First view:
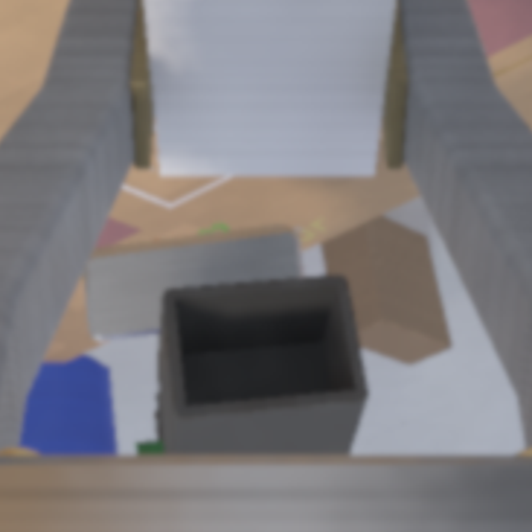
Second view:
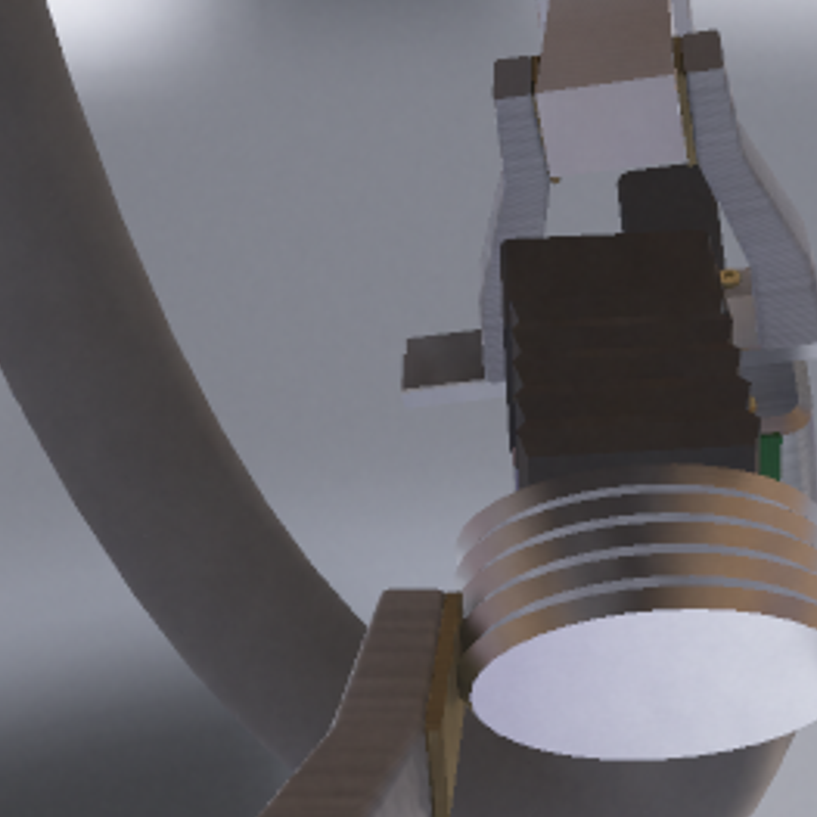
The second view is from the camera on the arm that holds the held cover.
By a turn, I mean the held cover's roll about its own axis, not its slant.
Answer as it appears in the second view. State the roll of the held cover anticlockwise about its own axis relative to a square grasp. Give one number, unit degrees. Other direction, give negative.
0

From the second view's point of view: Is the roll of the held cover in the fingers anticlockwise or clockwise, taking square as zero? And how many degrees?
0 deg

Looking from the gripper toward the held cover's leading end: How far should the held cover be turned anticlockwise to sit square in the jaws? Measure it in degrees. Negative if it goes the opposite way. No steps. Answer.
0

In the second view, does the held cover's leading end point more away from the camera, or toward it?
away
